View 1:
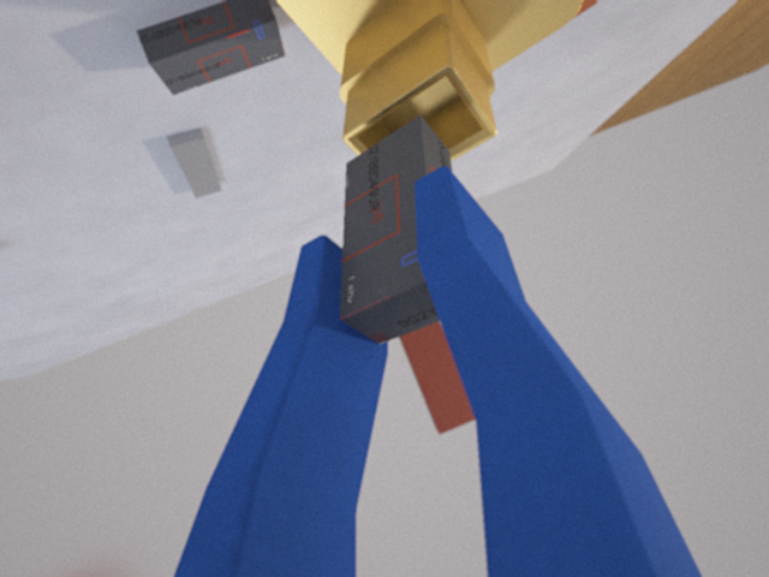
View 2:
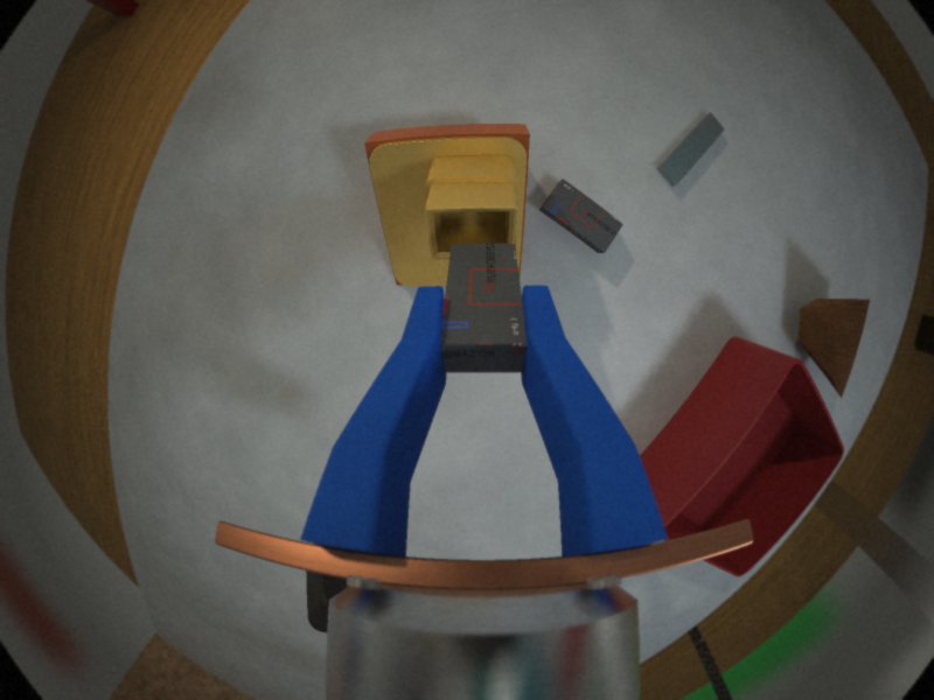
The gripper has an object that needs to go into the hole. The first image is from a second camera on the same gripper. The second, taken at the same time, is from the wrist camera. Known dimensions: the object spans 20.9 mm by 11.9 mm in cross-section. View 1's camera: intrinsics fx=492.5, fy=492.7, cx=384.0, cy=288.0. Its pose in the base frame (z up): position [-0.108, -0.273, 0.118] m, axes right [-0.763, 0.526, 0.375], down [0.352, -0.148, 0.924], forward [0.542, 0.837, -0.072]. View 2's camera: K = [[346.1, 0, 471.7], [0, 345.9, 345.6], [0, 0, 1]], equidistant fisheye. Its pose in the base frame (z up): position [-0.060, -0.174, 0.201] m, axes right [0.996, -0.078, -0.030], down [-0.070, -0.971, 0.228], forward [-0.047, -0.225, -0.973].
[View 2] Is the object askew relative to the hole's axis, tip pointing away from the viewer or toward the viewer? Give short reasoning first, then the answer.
Tip at (483,257)
30 mm back along its center line: (483,320)
If it were straight, that would be at (484,324)
The difference has a component of 3.0 px toward the viewer
At about 2.37 px/mm, that's 3.0 / 2.37 = 1.3 mm
Its rear end leans asin(1.3 / 30) = 2° that way, so its tip points away from the viewer
Answer: away
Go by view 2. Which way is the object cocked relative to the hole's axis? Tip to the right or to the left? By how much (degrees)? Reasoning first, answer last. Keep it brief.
Tip at (483,257)
30 mm back along its center line: (483,320)
If it were straight, that would be at (484,324)
The difference has a component of 0.9 px to the left
At about 3.6 px/mm, that's 0.9 / 3.6 = 0.2 mm
Its rear end leans asin(0.2 / 30) = 0° that way
Answer: 0°
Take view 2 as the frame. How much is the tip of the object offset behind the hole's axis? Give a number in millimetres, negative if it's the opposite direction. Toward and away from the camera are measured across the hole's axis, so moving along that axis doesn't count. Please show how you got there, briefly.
View 2: tip at (483,257), hole at (471,234)
View 1: tip at (397,156), hole at (419,136)
Let g be the gap along the axis, d the offset away from view 2's camera, and s the offset to the right in view 2
s ≈ 4.0 mm
In view 2 it looks 7.7 mm out along the axis: 0.56 g + 0.83 d - 0.02 s = 7.7
In view 1 it looks 4.0 mm out along the axis: 0.58 g - 0.7 d + 0.41 s = 4.0
Solving: g = 8.5 mm, d = 3.7 mm
Answer: 3.7
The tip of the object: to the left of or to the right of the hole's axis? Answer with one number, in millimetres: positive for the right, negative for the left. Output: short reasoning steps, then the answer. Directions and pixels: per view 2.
Tip at (483,257), hole at (471,234)
Gap along the axis ≈ 8.5 mm
Pushed straight in, it lands at (483,243)
Its miss has a component of 11.2 px to the right
Scale that way ≈ 2.83 px/mm
Offset = 11.2 / 2.83 = 4.0 mm
Answer: 4.0
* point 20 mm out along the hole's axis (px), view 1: (421,192)
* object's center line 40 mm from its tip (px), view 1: (404,299)
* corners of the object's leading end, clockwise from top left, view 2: (451,243), (514,243), (513,271), (453,271)
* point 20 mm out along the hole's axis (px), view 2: (471,271)
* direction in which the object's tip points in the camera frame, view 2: [0.02, -0.77, 0.64]
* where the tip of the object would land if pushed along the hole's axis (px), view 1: (397,134)
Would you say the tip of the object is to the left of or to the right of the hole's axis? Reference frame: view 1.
left
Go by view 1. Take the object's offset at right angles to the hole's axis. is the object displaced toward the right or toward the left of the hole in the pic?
toward the left
